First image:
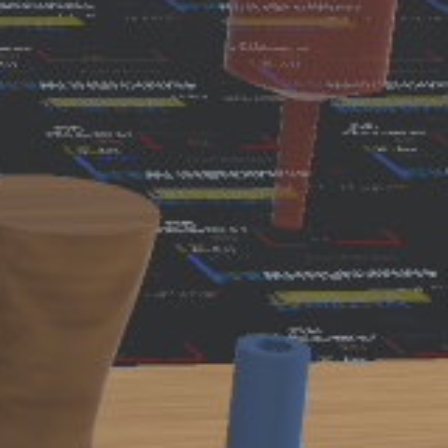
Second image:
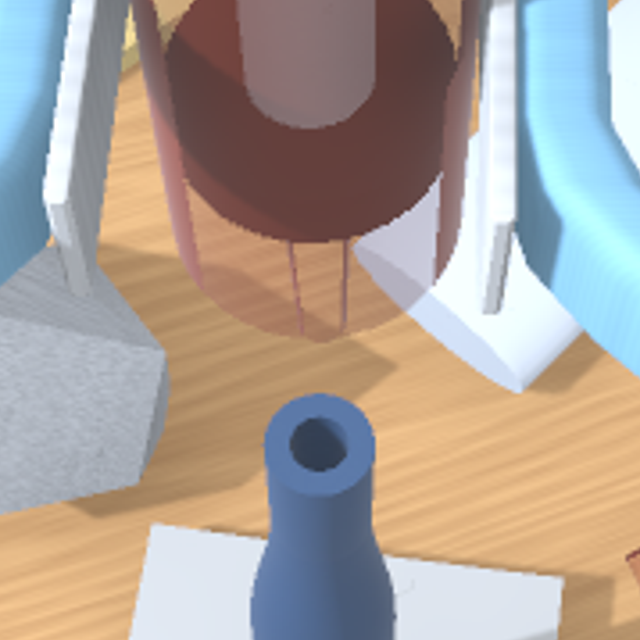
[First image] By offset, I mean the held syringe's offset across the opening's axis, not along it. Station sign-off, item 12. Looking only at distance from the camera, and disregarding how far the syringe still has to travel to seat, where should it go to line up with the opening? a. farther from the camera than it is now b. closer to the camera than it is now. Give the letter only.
a

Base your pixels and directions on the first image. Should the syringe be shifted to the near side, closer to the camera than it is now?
No

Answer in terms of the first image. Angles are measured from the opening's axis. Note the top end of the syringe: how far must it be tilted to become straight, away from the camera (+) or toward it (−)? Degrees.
-1.7°

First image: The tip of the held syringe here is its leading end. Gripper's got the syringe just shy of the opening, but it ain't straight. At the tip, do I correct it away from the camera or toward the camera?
Away

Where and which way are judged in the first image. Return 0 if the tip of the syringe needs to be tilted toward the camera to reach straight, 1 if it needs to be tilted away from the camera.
1
